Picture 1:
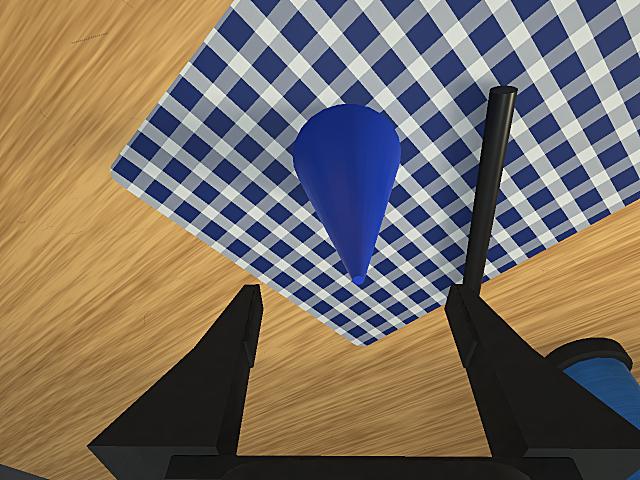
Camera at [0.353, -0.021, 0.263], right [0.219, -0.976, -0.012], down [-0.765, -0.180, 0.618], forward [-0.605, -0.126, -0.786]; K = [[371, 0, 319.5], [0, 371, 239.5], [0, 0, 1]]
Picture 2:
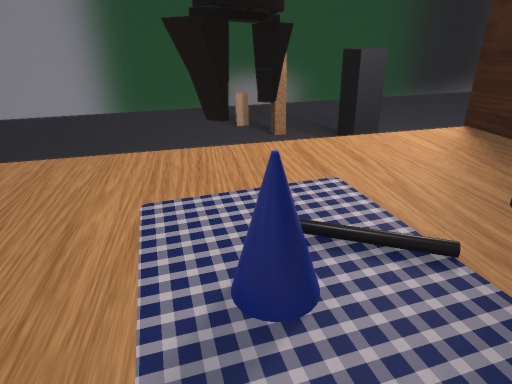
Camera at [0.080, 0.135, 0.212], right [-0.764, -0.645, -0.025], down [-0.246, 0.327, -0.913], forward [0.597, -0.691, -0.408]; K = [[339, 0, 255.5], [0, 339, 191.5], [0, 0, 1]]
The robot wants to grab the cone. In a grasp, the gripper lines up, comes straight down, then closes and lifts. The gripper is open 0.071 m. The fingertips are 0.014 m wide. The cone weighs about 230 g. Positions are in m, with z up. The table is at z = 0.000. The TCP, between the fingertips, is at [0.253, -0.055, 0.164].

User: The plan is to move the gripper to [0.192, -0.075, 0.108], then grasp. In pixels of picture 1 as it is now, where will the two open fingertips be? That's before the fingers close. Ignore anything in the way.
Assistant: [294, 301] and [411, 301]

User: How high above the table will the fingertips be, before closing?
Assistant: 0.108 m

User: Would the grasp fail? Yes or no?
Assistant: Yes

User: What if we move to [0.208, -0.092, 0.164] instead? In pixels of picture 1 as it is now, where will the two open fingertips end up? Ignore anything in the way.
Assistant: [327, 372] and [479, 373]

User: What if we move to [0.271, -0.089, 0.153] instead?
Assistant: [356, 259] and [540, 258]
